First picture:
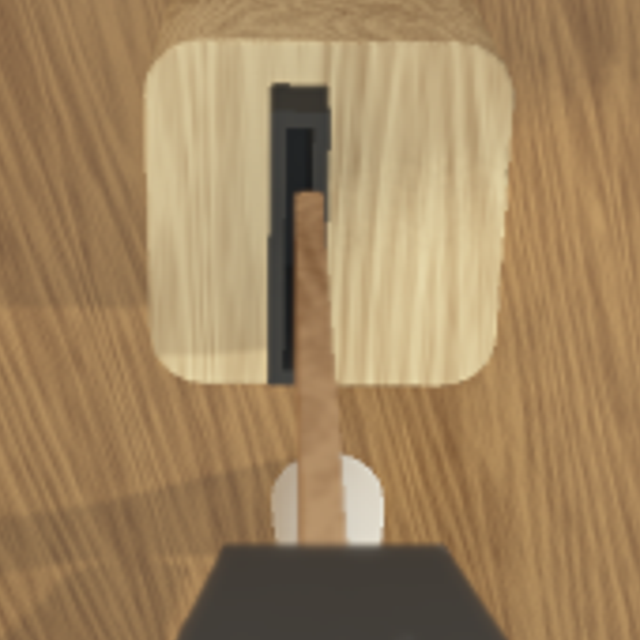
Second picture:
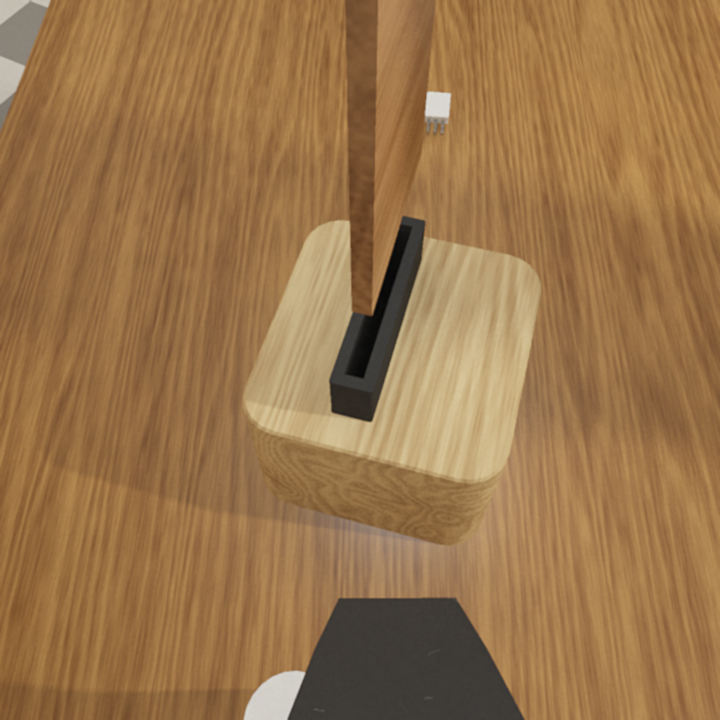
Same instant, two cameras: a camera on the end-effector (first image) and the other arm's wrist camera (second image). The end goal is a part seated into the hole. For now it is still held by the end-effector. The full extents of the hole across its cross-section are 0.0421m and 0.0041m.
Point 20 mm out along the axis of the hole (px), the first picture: (299, 313)

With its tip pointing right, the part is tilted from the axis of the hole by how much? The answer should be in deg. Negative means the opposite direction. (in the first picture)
0.0
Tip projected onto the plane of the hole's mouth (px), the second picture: (385, 299)
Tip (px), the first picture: (309, 327)
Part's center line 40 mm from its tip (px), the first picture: (315, 493)

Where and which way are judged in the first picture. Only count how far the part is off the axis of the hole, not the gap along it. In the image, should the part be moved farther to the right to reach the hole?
No
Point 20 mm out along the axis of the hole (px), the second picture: (382, 235)

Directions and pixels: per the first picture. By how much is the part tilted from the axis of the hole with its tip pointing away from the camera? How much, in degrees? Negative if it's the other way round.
0.0

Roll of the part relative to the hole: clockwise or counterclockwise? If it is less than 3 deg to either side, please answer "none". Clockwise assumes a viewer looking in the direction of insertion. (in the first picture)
none

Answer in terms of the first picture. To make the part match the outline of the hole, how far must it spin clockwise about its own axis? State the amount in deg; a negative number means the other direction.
1.1
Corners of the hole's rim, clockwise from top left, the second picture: (395, 222), (412, 226), (363, 379), (344, 374)
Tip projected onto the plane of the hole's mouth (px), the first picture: (306, 257)
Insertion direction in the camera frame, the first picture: [0.01, -0.36, 0.93]

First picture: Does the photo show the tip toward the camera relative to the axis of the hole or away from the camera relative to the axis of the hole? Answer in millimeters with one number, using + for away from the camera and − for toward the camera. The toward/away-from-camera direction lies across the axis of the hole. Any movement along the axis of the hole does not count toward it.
0.6
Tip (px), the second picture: (389, 226)
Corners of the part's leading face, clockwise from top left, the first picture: (295, 192), (322, 192), (321, 453), (296, 453)
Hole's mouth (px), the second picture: (380, 295)
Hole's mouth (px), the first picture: (297, 254)
